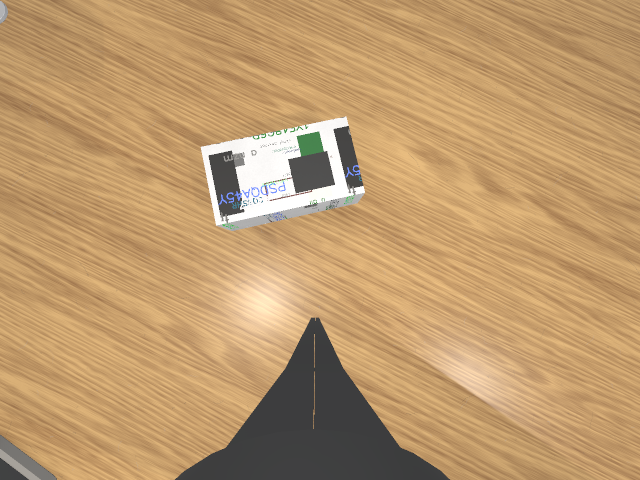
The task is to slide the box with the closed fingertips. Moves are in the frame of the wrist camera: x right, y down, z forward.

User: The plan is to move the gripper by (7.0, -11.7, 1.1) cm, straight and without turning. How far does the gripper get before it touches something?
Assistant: All the way

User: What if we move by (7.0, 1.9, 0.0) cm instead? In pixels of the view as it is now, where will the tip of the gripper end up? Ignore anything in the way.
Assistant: (433, 355)

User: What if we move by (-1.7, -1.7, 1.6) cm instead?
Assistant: (289, 288)

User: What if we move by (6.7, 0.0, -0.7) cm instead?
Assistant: (435, 327)
